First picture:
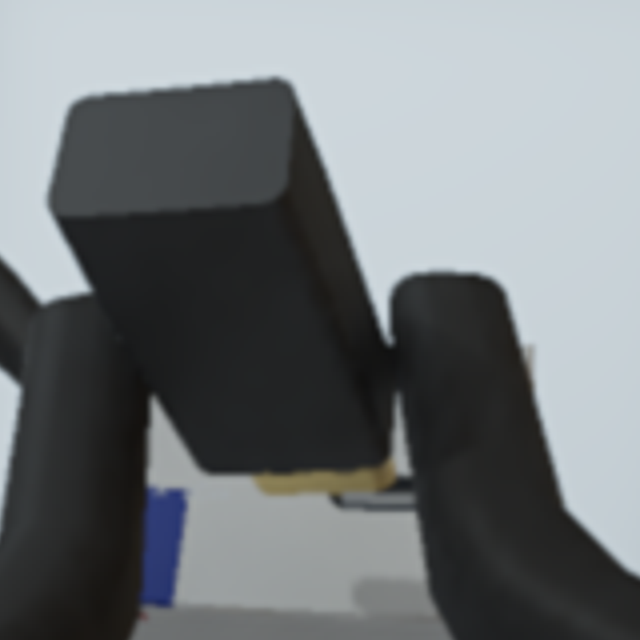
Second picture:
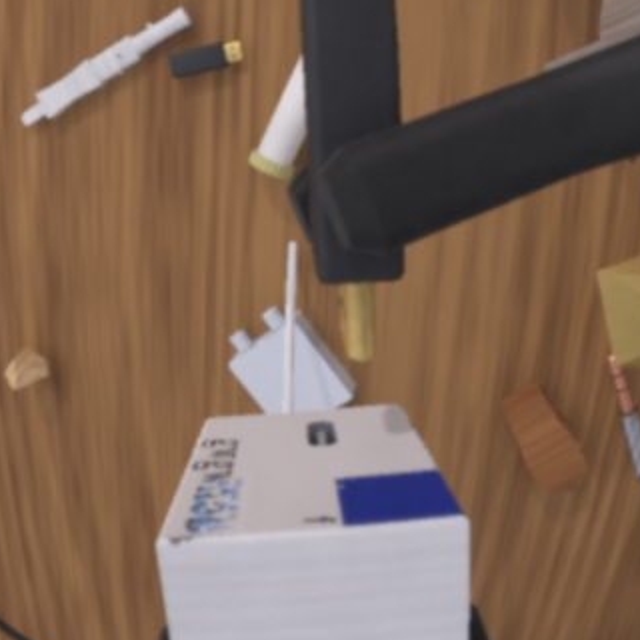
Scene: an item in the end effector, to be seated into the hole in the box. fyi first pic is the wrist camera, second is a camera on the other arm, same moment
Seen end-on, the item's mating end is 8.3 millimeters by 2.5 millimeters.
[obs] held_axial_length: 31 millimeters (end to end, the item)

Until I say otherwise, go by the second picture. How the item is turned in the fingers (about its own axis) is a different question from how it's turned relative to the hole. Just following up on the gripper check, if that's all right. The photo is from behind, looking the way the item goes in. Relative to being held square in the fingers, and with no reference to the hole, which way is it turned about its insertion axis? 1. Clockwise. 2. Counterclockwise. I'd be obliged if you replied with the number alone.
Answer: 1

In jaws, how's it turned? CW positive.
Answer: +7°

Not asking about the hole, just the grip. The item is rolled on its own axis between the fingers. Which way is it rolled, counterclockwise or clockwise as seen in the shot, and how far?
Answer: Clockwise, 7°

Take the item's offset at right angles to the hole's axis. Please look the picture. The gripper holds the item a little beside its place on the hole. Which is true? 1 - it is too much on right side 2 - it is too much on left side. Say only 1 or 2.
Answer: 1

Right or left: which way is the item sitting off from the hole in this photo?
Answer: right

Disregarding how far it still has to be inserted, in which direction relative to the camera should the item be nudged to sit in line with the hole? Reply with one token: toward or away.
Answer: away

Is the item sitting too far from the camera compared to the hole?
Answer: No

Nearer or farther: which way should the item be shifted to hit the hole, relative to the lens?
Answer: Farther

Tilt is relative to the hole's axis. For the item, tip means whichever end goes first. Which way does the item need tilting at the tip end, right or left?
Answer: Right

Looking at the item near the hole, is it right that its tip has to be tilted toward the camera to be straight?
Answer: Yes

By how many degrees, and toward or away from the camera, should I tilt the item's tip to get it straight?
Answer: 12 degrees, toward the camera.
